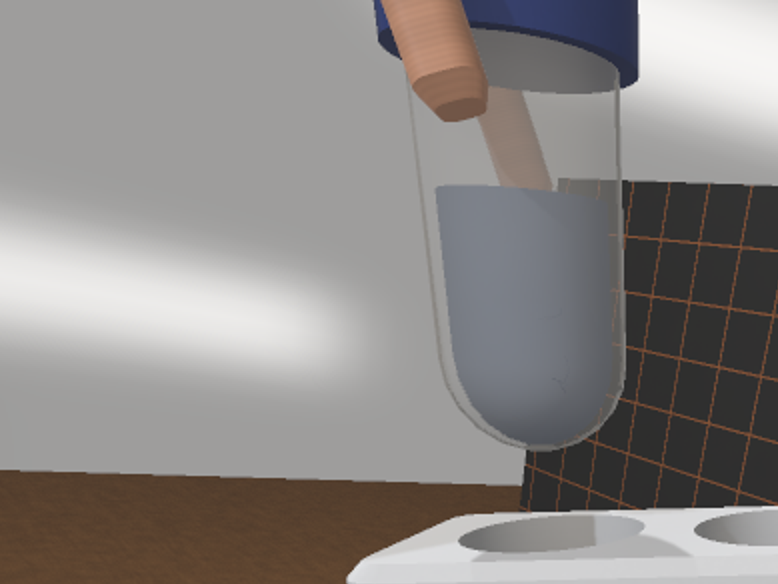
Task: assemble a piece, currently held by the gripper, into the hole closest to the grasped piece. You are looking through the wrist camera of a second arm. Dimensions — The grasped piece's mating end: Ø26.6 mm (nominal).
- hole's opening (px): [554, 531]
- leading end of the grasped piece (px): [541, 447]
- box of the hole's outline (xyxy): [458, 514, 644, 552]
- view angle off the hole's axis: 79.0°
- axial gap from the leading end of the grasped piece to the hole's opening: 12.2 mm
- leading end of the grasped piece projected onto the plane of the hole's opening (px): [550, 525]
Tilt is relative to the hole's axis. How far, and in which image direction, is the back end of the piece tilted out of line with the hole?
2.9° to the right
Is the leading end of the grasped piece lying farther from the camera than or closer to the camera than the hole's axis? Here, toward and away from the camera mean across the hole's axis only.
farther
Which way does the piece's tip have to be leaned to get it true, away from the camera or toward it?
Toward
